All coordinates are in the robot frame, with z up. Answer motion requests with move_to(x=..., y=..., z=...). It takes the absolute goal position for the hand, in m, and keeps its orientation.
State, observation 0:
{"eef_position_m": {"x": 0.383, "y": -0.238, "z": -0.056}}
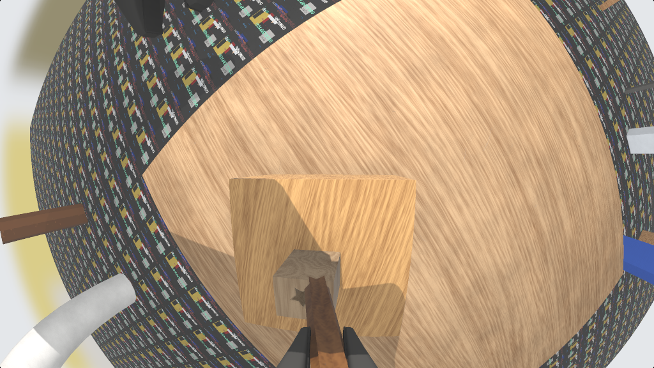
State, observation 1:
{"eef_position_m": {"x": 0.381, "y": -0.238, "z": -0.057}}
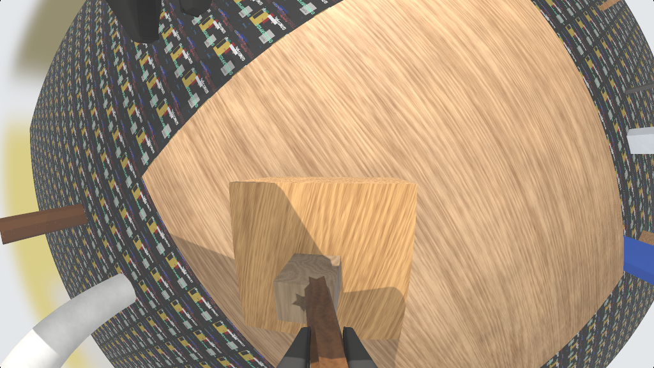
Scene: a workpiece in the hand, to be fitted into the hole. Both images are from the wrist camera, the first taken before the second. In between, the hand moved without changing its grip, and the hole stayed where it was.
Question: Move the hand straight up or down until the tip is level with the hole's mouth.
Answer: move_to(x=0.381, y=-0.238, z=-0.061)
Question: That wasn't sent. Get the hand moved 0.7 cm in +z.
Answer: move_to(x=0.381, y=-0.238, z=-0.050)
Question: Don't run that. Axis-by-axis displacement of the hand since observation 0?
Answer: {"x": -0.002, "y": 0.000, "z": -0.001}
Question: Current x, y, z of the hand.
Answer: {"x": 0.381, "y": -0.238, "z": -0.057}
